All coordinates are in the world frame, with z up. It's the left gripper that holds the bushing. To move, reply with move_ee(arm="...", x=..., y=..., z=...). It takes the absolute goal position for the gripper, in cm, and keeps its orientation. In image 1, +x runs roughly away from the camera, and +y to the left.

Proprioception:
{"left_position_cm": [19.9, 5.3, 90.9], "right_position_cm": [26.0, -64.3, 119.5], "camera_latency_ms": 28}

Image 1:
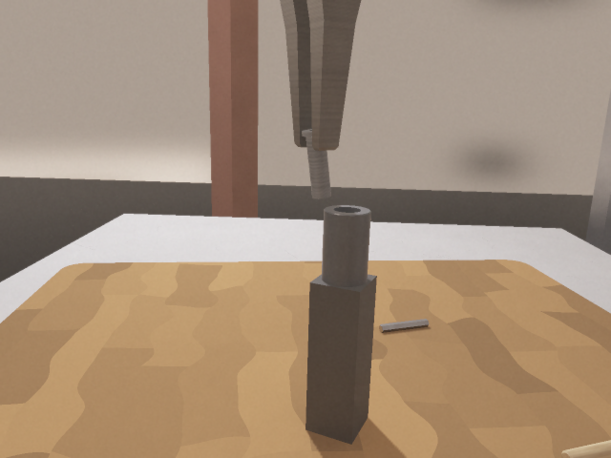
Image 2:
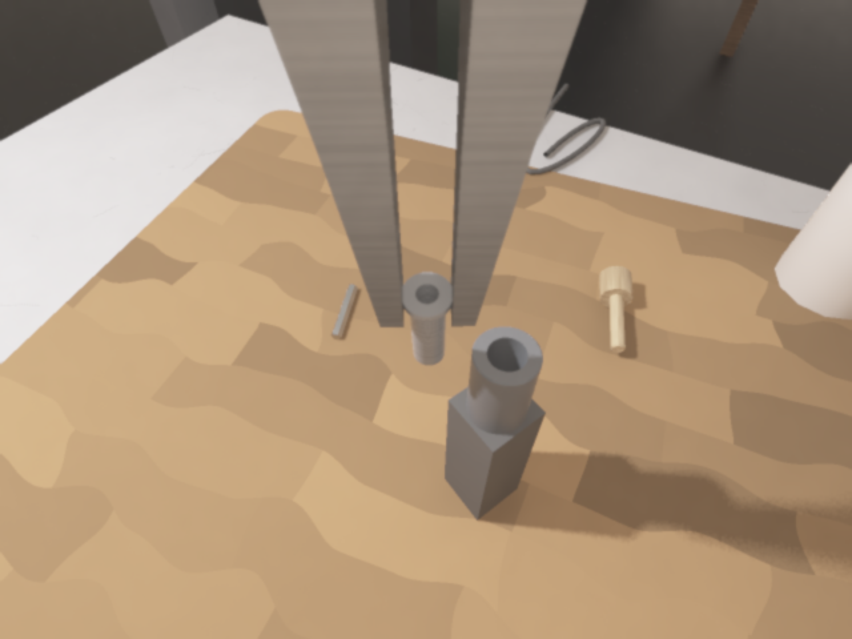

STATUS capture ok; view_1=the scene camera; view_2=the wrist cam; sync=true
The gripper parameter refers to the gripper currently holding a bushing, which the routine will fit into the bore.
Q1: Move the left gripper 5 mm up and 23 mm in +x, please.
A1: move_ee(arm="left", x=22.2, y=5.3, z=91.4)
